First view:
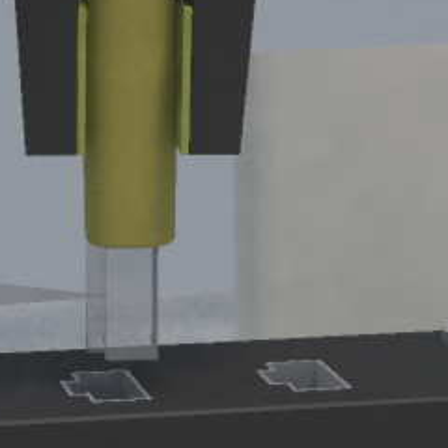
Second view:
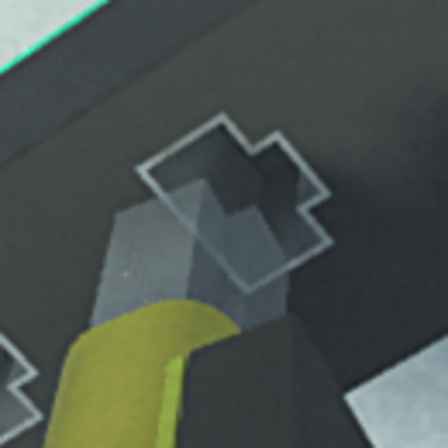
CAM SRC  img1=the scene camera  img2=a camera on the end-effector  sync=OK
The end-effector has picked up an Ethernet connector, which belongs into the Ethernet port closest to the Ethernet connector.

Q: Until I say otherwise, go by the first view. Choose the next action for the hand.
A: Twist the Ethernet connector 11 degrees counterclockwise, as seen from its tail end. Move the Ethernet connector 2 mm left. Then guide it straight in.
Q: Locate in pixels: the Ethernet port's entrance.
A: (110, 386)
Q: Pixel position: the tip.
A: (129, 348)
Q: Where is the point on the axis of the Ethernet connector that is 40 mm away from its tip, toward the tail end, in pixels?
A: (129, 40)
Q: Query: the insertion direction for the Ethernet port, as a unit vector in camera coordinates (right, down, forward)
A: [0.01, 0.95, 0.31]
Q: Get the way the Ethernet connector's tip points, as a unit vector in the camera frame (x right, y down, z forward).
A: [0.03, 0.95, 0.31]
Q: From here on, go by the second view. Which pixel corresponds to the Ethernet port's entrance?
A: (235, 205)
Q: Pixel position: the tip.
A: (200, 261)
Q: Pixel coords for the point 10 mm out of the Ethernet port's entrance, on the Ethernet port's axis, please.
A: (222, 287)
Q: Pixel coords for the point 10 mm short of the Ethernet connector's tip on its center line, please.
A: (187, 348)
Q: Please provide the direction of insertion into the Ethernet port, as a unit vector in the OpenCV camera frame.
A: [0.05, -0.41, 0.91]
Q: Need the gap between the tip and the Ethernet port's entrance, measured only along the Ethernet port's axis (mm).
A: 5 mm
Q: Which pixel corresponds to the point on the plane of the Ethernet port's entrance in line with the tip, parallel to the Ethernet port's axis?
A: (207, 221)
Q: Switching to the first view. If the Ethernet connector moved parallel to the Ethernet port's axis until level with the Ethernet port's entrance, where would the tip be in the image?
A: (128, 385)
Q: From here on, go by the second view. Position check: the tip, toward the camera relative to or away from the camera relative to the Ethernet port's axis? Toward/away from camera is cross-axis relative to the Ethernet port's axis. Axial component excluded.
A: away
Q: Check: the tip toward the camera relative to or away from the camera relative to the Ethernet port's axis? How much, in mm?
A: away, 2 mm
